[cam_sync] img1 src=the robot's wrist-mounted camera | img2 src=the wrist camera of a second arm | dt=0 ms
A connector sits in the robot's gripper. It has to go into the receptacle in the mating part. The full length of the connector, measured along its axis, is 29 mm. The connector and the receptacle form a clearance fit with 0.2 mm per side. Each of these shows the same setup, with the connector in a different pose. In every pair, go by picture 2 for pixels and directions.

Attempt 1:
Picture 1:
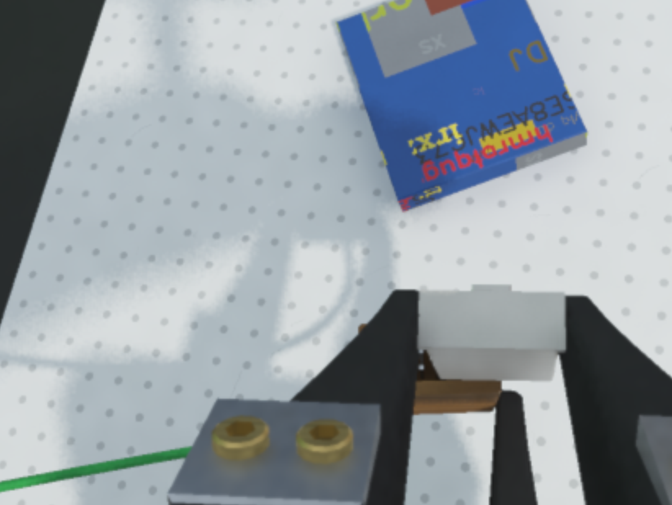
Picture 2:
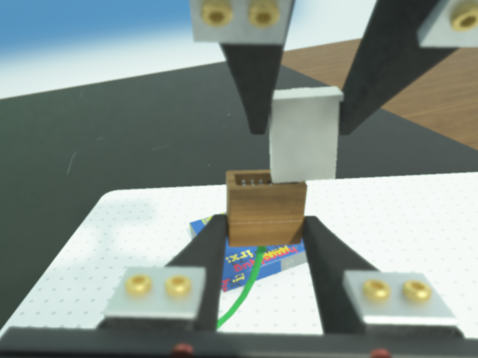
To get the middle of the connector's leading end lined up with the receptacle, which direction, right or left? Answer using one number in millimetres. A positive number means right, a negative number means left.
-12.2
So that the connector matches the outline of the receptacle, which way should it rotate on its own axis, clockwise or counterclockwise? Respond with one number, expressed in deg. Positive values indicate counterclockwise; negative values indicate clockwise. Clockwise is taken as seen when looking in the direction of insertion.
4
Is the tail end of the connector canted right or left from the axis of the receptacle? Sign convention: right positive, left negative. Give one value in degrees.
-5
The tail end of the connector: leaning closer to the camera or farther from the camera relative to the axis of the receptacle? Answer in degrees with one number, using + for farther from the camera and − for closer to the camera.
-2
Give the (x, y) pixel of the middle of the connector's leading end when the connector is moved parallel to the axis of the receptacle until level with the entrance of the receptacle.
[301, 178]
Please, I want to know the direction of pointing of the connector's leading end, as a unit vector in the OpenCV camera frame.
[0.06, 0.87, 0.49]

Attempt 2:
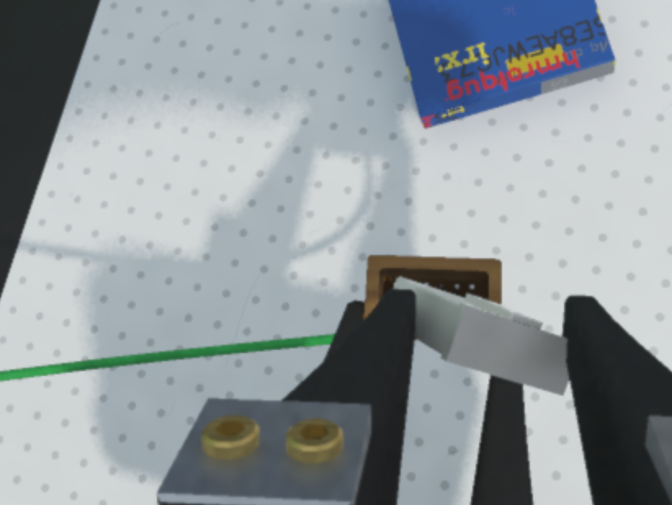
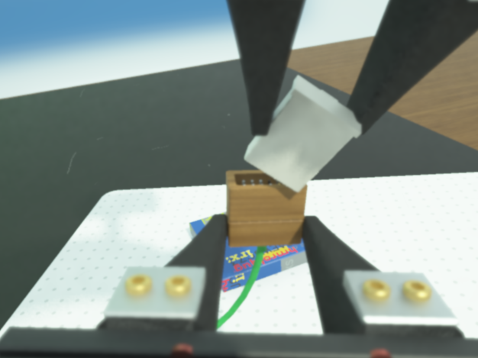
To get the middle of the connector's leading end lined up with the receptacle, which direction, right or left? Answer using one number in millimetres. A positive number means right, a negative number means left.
-2.2
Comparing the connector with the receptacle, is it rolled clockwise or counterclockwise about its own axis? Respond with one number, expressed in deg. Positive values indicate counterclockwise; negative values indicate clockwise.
-15
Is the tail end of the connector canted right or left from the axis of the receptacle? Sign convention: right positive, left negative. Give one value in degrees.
30
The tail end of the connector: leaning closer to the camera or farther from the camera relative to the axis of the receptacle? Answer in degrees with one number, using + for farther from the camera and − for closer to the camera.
-15
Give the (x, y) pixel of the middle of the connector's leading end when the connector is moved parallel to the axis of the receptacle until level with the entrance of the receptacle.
[271, 185]
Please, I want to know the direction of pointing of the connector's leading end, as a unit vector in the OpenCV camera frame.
[-0.49, 0.60, 0.63]

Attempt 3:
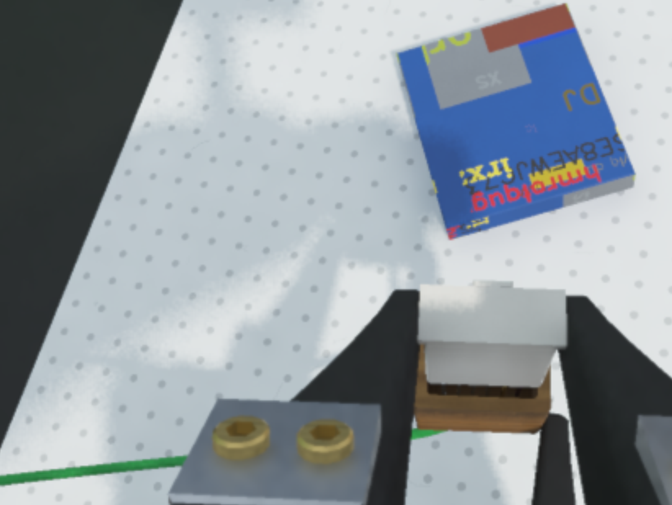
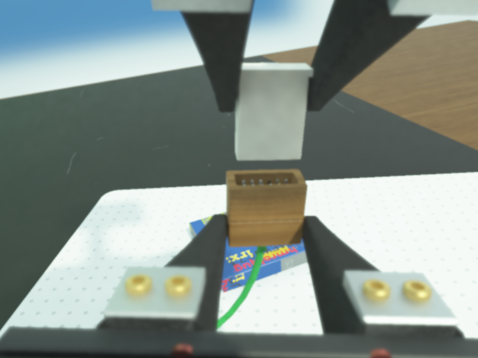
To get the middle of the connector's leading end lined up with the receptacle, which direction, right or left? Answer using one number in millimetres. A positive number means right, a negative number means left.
0.0
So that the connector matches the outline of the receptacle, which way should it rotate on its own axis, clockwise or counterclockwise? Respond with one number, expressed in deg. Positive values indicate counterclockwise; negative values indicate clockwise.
0
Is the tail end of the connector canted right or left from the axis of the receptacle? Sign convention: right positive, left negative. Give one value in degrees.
0
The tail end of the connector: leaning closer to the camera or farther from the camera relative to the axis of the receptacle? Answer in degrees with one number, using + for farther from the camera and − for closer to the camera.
0
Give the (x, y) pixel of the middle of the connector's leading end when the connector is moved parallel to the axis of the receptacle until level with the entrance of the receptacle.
[265, 178]
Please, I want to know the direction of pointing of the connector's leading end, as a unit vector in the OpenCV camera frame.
[-0.02, 0.88, 0.47]

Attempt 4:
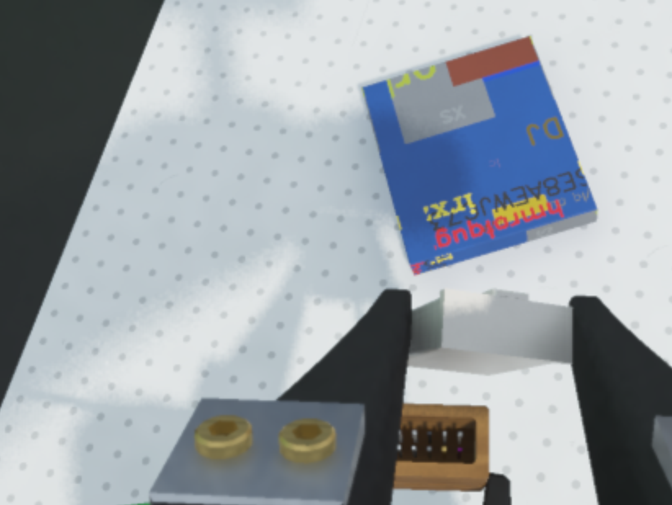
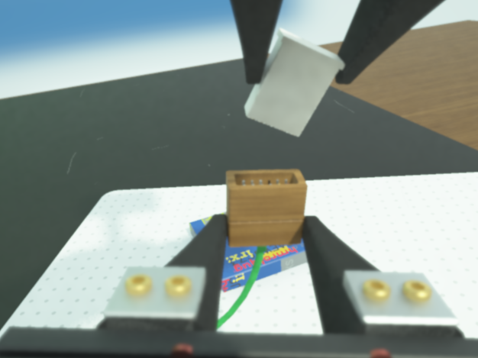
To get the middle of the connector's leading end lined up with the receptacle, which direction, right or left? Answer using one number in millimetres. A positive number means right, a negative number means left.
-0.7
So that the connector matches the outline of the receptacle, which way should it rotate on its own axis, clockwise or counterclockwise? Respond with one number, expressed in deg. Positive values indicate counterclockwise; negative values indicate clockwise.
1
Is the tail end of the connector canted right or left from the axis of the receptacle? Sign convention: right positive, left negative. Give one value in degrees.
23
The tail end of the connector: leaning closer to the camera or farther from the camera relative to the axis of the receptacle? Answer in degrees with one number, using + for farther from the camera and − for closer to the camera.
-4
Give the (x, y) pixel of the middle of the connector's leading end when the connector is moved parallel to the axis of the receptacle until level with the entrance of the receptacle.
[269, 161]
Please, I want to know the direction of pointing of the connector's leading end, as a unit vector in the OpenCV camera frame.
[-0.41, 0.75, 0.51]
